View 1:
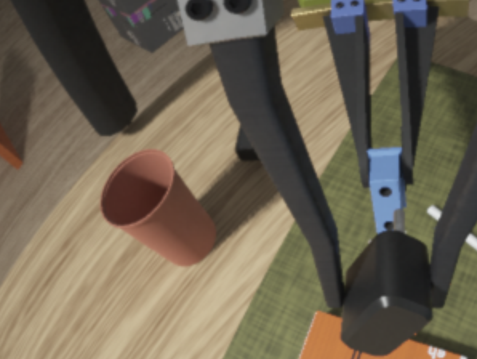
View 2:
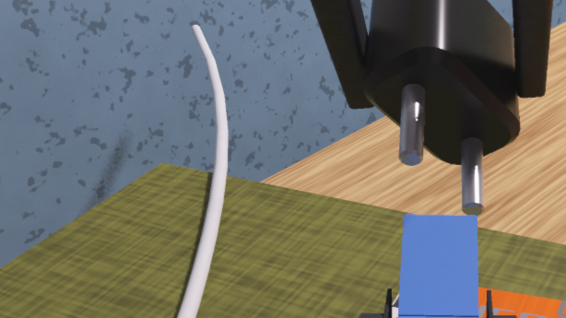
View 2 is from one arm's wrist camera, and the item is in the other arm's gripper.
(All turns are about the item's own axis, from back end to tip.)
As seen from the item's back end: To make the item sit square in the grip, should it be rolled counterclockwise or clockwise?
Counterclockwise
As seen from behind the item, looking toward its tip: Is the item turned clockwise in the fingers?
Yes
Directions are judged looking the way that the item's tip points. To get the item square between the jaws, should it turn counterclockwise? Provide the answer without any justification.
Yes
